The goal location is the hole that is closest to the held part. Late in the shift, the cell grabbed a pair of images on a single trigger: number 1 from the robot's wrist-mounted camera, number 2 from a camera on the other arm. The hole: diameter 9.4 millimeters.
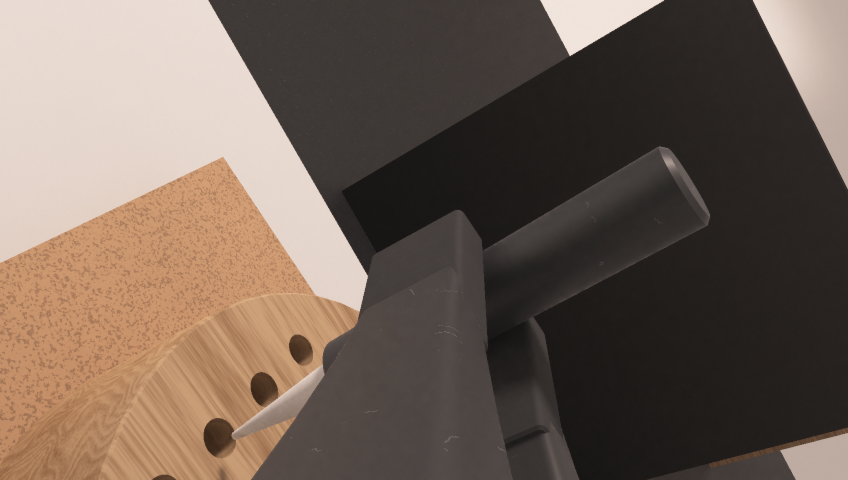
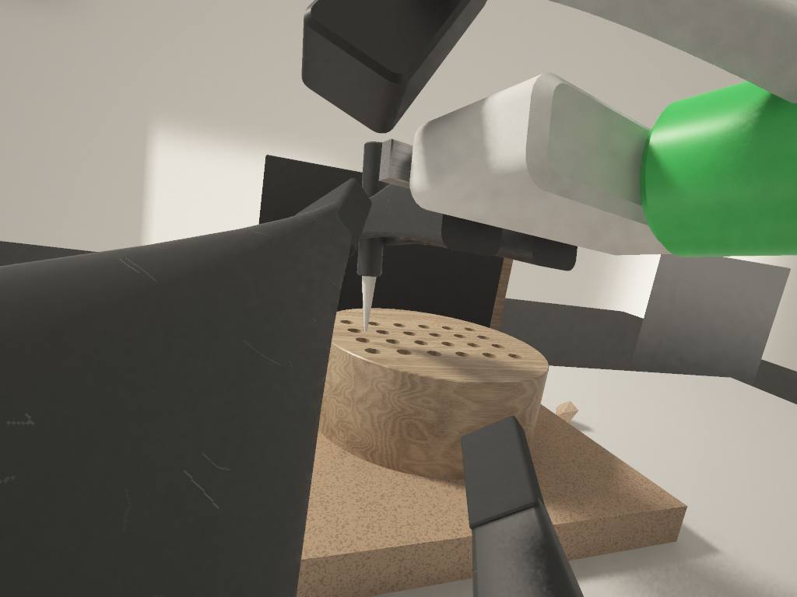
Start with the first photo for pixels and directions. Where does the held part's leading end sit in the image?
(234, 436)
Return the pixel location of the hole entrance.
(220, 437)
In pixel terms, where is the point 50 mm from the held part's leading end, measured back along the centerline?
(402, 342)
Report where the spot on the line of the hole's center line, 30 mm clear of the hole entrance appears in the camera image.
(312, 399)
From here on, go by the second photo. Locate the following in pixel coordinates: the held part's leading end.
(365, 331)
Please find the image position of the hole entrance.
(363, 340)
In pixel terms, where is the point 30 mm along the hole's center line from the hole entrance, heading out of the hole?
(370, 293)
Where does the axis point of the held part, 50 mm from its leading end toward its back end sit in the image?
(370, 249)
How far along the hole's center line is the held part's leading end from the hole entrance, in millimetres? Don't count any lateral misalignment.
6.5 mm
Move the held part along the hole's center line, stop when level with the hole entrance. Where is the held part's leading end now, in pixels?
(364, 341)
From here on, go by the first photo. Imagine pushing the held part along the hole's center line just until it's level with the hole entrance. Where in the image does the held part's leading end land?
(216, 443)
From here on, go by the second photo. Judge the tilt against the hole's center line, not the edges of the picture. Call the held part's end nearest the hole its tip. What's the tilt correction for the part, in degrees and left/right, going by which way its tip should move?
5° left
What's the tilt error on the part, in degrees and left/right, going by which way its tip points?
5° right
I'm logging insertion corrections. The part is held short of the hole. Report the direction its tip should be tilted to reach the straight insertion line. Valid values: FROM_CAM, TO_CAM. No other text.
FROM_CAM
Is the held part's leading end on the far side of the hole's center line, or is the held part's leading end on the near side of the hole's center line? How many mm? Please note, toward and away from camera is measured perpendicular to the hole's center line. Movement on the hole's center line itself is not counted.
Near side, 1.6 mm
